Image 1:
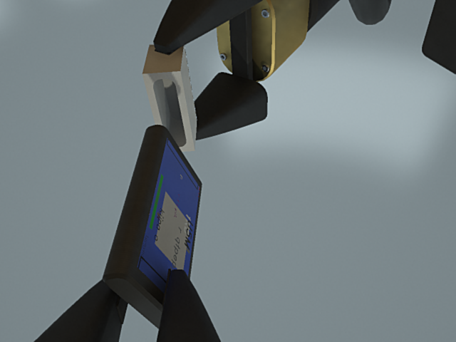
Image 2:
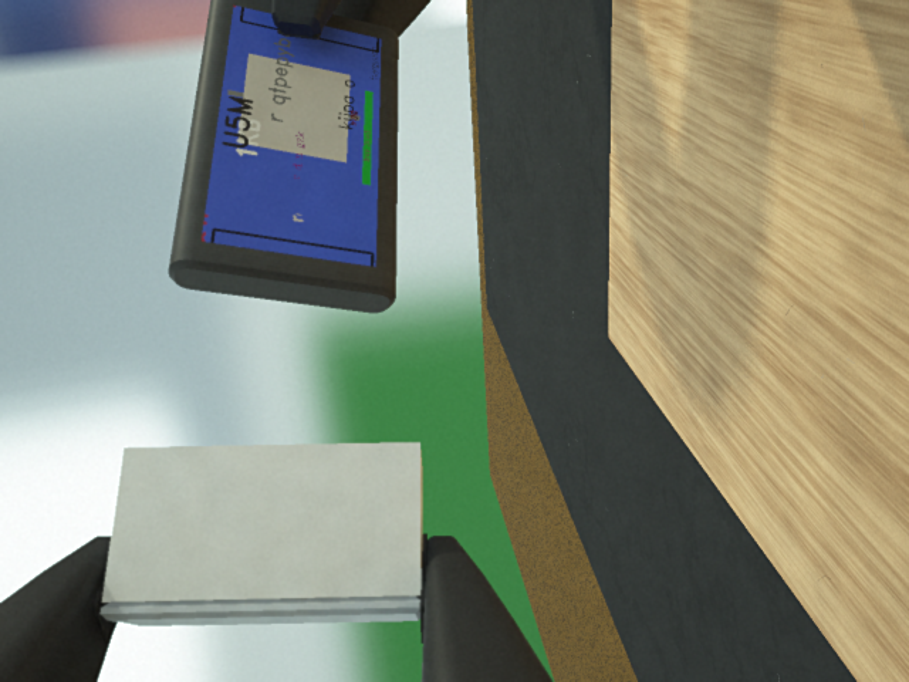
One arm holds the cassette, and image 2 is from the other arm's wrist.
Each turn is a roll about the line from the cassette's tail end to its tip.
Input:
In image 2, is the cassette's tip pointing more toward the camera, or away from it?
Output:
Toward
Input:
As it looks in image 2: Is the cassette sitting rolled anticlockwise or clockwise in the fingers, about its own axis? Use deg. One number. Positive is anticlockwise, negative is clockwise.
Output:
-20.1
